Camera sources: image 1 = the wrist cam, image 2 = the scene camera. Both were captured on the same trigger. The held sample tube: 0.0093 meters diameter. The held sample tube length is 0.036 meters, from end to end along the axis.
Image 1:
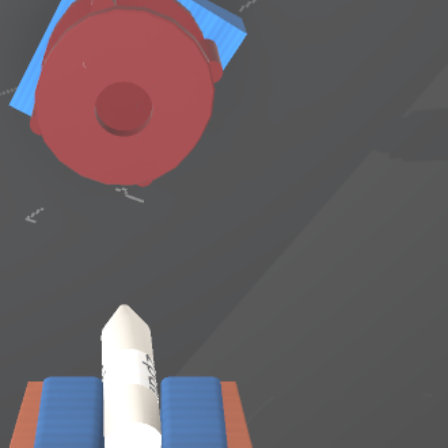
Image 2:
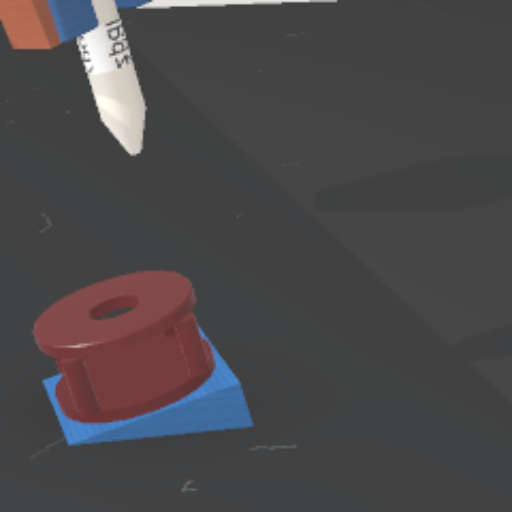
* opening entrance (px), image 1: (123, 109)
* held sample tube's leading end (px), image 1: (124, 309)
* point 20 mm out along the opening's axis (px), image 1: (123, 153)
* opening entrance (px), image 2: (114, 307)
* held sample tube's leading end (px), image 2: (135, 153)
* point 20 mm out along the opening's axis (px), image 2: (87, 225)
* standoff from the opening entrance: 37.4 mm
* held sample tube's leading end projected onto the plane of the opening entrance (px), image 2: (187, 317)
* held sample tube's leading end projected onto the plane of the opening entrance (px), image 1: (125, 209)

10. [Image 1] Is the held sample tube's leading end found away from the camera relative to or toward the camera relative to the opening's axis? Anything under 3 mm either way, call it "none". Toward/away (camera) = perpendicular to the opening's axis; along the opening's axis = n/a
away

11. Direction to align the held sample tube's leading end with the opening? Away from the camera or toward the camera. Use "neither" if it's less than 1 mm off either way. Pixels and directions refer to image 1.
toward

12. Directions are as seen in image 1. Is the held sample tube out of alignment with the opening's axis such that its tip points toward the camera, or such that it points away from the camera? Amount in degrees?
2 degrees away
